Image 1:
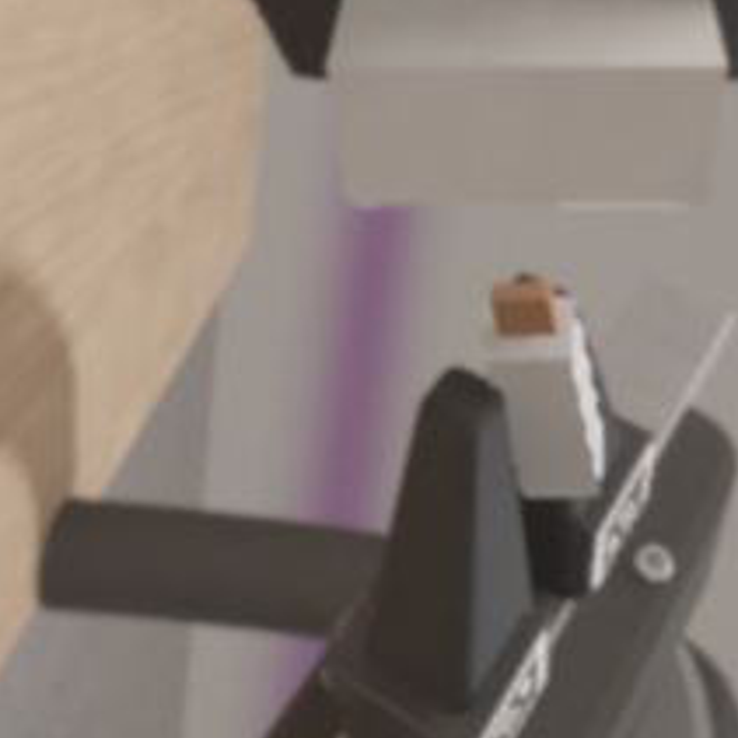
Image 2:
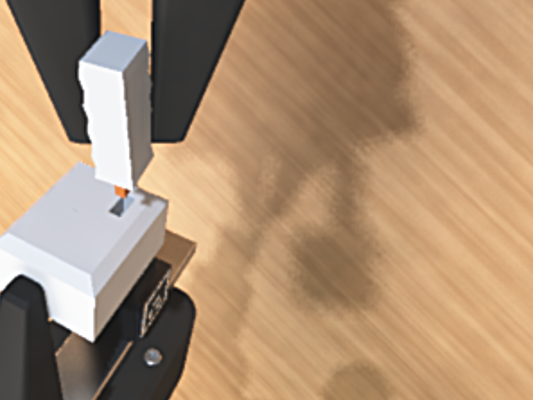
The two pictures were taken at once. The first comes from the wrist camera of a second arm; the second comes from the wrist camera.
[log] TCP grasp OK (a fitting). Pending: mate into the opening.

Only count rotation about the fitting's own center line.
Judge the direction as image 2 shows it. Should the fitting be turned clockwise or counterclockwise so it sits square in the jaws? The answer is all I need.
counterclockwise
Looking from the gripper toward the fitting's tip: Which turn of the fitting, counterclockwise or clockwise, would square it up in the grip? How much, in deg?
counterclockwise, 27°
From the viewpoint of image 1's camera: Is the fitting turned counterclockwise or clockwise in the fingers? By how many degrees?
counterclockwise, 27°
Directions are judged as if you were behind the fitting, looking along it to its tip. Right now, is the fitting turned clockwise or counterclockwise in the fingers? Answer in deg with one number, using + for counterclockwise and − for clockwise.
-27
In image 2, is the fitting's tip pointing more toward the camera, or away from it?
away
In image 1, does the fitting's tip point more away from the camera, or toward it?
toward
